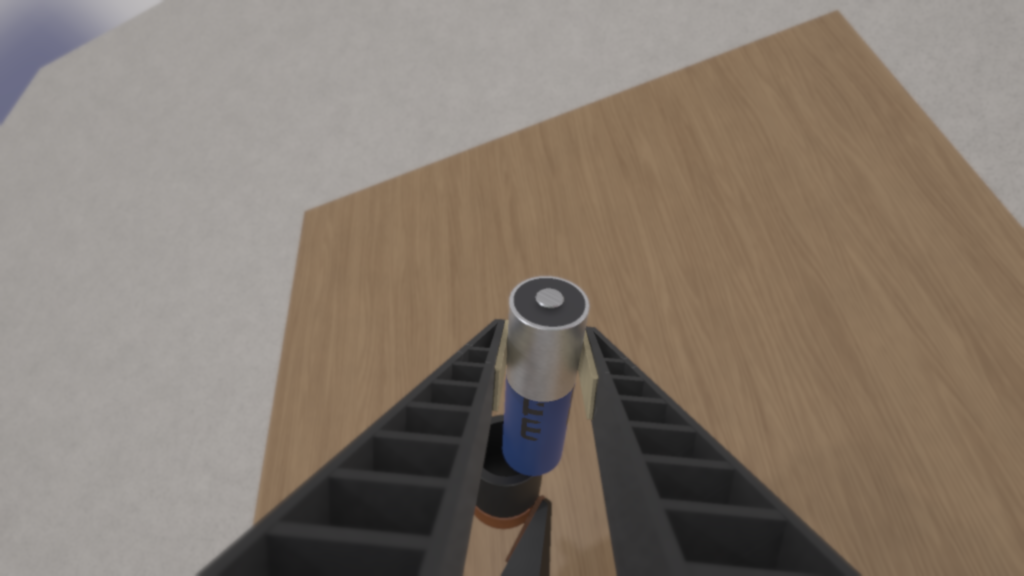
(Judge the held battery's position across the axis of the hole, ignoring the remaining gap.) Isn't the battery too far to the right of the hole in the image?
Yes
